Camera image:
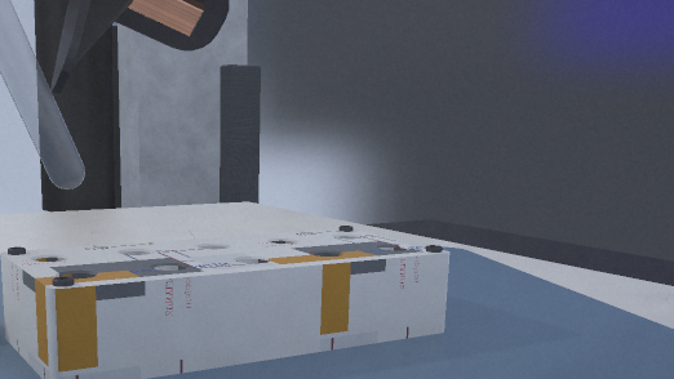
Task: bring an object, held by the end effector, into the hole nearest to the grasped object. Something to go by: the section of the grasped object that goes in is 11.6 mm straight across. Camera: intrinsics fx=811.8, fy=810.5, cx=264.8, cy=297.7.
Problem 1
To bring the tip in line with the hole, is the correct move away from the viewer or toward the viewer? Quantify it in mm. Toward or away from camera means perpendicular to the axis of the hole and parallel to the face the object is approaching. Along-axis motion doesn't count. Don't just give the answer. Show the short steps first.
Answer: Tip at x=74, y=187, hole at x=77, y=274
Gap along the axis ≈ 29.2 mm
Pushed straight in, it lands at x=77, y=276
Its miss has a component of 1.6 px toward the viewer
Scale that way ≈ 0.6 px/mm
Offset = 1.6 / 0.6 = 2.7 mm
Answer: away, 2.7 mm

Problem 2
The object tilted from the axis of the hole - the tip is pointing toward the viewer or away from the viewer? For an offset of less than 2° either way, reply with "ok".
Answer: away

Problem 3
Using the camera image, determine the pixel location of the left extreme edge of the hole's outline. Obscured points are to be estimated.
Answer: x=58, y=275

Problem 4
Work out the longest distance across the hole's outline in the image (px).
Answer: 38 px

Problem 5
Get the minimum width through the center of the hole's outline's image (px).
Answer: 7 px

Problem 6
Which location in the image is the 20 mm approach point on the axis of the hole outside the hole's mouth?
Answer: x=75, y=214

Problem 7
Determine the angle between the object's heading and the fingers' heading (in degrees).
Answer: 71°

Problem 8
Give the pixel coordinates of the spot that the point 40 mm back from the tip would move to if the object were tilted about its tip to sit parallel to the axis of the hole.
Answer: x=69, y=58

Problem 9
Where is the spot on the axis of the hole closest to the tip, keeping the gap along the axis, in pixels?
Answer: x=74, y=186
